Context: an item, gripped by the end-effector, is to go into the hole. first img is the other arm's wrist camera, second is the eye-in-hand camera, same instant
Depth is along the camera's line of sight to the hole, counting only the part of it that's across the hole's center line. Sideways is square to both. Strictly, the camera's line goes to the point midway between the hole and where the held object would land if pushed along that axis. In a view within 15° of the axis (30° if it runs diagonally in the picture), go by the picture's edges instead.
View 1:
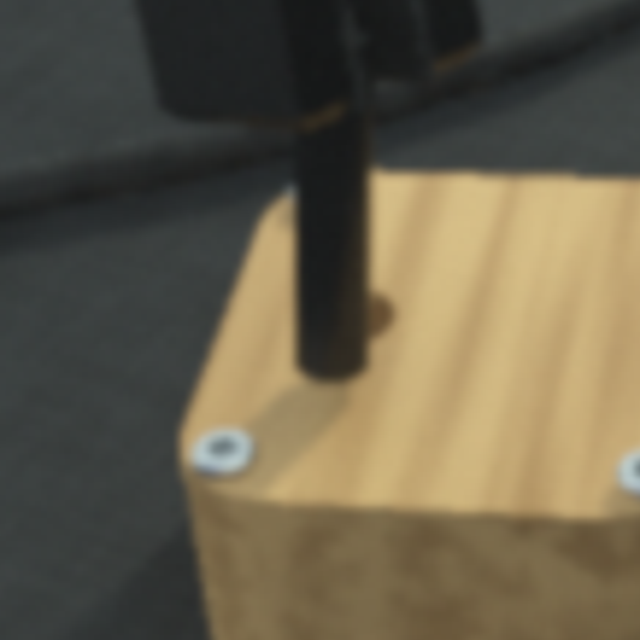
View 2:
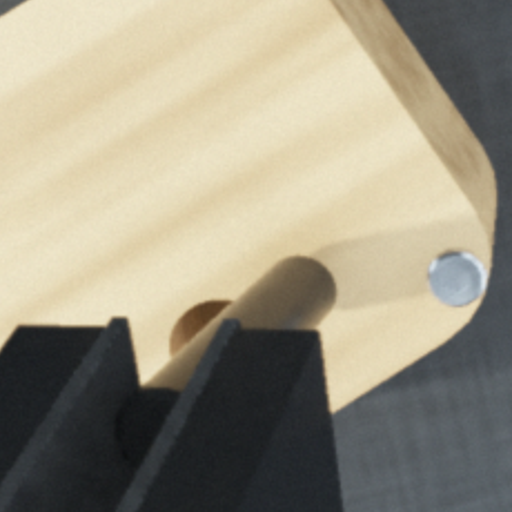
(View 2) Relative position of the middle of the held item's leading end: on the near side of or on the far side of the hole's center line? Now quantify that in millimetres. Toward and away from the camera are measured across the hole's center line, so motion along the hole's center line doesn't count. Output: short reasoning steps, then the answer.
View 2: leading end at (301, 288), hole at (220, 345)
View 1: leading end at (331, 368), hole at (346, 317)
Let g be the gap along the axis, d the offset away from view 2's camera, and s the offset to the right in view 2
s ≈ 4.8 mm
In view 2 it looks -8.5 mm out along the axis: 0.37 g + 0.93 d - 0.03 s = -8.5
In view 1 it looks -5.0 mm out along the axis: 0.8 g + 0.57 d - 0.16 s = -5.0
Solving: g = 1.6 mm, d = -9.6 mm
=> 9.6 mm to the near side
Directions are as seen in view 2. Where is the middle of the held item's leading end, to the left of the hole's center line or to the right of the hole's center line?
right
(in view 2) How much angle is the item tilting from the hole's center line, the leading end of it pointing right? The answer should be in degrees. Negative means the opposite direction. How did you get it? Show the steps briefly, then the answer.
Leading end at (301, 288)
10 mm back along its center line: (271, 320)
If it were straight, that would be at (287, 320)
The difference has a component of 14.8 px left
At about 10.38 px/mm, that's 14.8 / 10.38 = 1.4 mm
Its tail end leans asin(1.4 / 10) = 8° that way, so its leading end points right
=> 8
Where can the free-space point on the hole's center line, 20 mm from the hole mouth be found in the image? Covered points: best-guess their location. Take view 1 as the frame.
(326, 159)
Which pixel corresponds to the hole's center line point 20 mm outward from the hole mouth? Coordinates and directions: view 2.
(180, 419)
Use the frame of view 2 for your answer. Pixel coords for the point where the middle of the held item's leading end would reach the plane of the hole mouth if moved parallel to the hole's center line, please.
(304, 284)
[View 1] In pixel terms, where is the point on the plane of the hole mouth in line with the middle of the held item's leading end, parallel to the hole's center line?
(333, 381)
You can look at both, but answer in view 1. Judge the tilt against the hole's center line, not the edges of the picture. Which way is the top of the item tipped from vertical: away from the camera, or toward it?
away
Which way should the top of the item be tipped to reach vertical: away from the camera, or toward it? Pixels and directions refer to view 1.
toward
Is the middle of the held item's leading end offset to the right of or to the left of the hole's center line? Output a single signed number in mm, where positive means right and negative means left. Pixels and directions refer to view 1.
-2.2
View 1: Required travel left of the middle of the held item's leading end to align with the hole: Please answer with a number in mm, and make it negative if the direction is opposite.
-2.2
